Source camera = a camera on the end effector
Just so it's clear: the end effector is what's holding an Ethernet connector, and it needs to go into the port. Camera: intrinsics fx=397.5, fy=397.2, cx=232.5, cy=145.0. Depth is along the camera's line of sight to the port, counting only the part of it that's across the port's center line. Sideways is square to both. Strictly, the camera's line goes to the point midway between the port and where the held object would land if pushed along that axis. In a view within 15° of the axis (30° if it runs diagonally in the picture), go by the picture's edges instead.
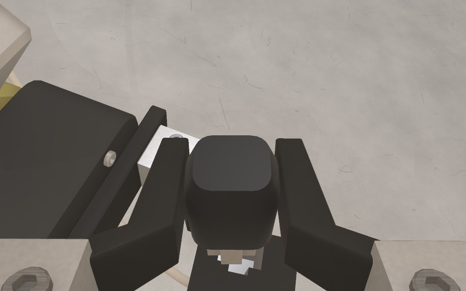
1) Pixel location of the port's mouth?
(241, 252)
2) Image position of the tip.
(231, 242)
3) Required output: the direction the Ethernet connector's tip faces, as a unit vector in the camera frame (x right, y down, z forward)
[-0.01, 0.56, 0.83]
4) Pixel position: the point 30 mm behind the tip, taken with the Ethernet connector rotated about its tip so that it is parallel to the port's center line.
(254, 189)
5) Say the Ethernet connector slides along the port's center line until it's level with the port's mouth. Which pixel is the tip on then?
(227, 253)
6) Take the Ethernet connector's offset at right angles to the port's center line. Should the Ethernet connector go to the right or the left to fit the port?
It should go to the right.
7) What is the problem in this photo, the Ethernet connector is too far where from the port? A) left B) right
A
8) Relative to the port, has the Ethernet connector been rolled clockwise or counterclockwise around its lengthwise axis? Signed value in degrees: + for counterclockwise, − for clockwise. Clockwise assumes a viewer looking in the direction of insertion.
10
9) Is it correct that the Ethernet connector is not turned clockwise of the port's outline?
Yes
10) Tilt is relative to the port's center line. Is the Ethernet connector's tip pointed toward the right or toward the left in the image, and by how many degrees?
Toward the right, 8°
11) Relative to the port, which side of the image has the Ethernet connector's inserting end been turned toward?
Right
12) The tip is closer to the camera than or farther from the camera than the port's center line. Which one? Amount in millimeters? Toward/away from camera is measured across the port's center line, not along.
closer, 2 mm
